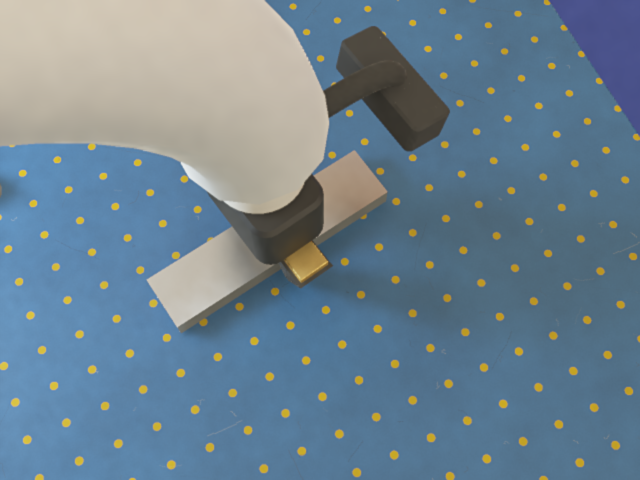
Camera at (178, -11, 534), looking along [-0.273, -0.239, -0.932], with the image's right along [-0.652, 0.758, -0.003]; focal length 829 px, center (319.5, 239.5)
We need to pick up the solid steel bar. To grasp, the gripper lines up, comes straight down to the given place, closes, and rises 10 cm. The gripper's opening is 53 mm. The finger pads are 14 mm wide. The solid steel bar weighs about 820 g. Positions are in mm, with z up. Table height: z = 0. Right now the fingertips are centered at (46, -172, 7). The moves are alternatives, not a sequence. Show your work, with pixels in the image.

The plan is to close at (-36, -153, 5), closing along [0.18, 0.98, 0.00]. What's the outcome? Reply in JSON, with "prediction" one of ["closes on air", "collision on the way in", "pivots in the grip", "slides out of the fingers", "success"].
Open fingertips: (344, 148) and (392, 201)
Their height above the table: 5 mm
Way in: clear.
The fingers overlap it by 11 mm from their tips.
Width at the pads: 39 mm
Once gripped, the pads press on it head-on.
Weight: about 820 g
Center of mass: (270, 239), 83 mm horizontally from the middle of where it's gripped
That's more twist than the pads can resist.
Answer: {"prediction": "pivots in the grip"}

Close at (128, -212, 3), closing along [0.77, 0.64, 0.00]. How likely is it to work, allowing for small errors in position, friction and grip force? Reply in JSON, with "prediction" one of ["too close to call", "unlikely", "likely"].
Open fingertips: (140, 331) and (148, 255)
Their height above the table: 3 mm
Way in: clear.
The fingers overlap it by 13 mm from their tips.
They meet a corner or a slope.
That's too steep for friction to hold.
Answer: {"prediction": "unlikely"}

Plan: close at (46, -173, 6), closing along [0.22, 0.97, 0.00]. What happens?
Open fingertips: (247, 211) and (292, 269)
Their height above the table: 6 mm
Way in: clear.
The fingers overlap it by 10 mm from their tips.
Width at the pads: 39 mm
Once gripped, the pads press on it head-on.
Weight: about 820 g
Center of mass: (270, 239), 1 mm horizontally from the middle of where it's gripped
The pads can hold that.
Answer: It's held firmly, and lifts cleanly.

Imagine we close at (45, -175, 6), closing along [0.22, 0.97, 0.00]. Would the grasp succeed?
Open fingertips: (245, 208) and (289, 266)
Their height above the table: 6 mm
Way in: clear.
The fingers overlap it by 10 mm from their tips.
Width at the pads: 38 mm
Once gripped, the pads press on it head-on.
Weight: about 820 g
Center of mass: (270, 239), 1 mm horizontally from the middle of where it's gripped
The pads can hold that.
Answer: Yes
